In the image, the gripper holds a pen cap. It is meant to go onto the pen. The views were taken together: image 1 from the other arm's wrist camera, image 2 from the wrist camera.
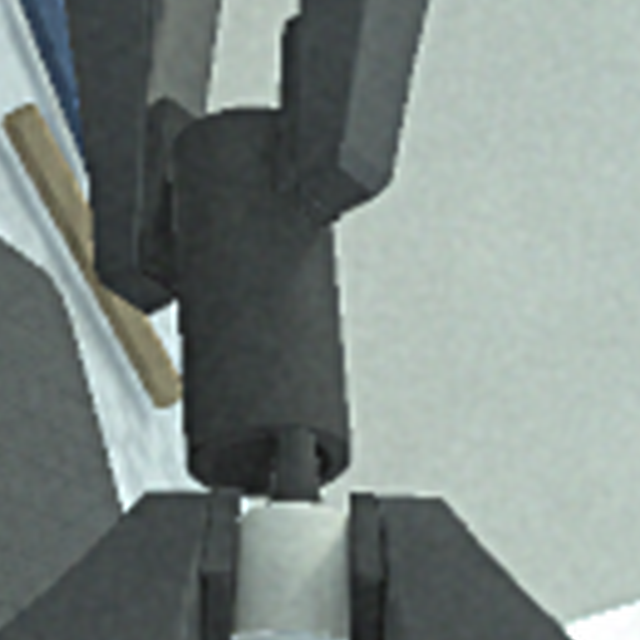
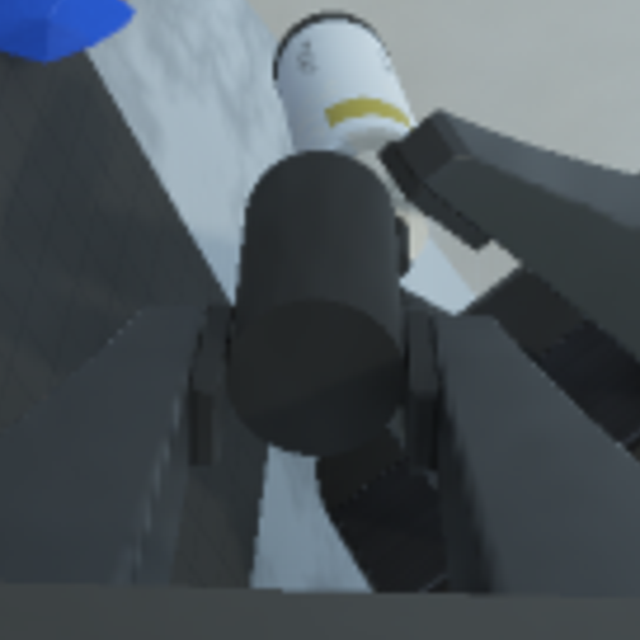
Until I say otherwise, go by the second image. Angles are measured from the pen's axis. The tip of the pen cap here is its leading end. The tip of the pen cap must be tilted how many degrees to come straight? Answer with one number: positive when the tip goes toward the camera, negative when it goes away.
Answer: +2°
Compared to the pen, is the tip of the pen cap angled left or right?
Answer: Right.
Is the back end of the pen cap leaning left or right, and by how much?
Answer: Left, 6°
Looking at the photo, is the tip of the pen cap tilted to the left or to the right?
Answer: To the right.
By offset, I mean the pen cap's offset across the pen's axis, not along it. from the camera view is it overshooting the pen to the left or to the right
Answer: to the left
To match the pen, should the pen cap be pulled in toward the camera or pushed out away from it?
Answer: Pushed out
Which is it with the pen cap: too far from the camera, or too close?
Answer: Too close to the camera, 8 mm.
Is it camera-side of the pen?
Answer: Yes.
